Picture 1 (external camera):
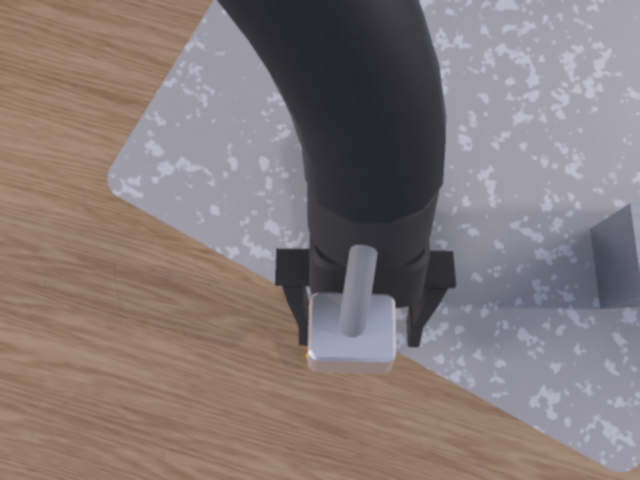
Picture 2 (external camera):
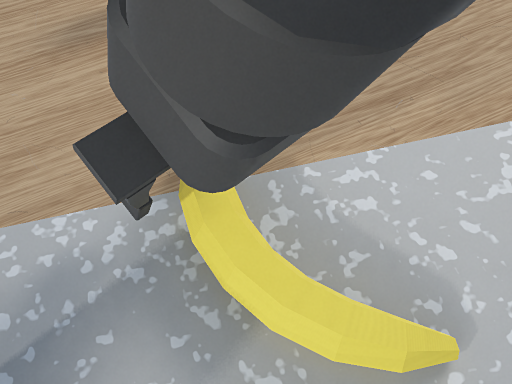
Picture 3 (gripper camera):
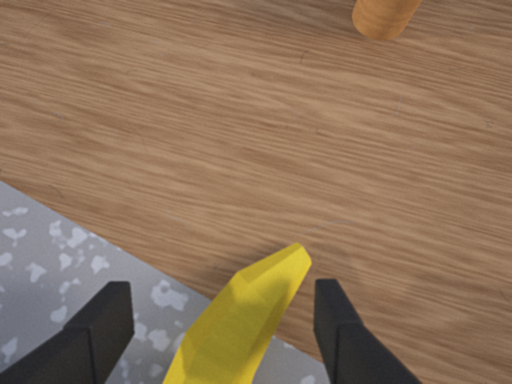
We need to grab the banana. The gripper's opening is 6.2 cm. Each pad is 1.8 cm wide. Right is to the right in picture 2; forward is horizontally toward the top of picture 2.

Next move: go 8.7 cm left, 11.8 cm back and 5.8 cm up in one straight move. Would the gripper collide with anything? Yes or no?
Yes
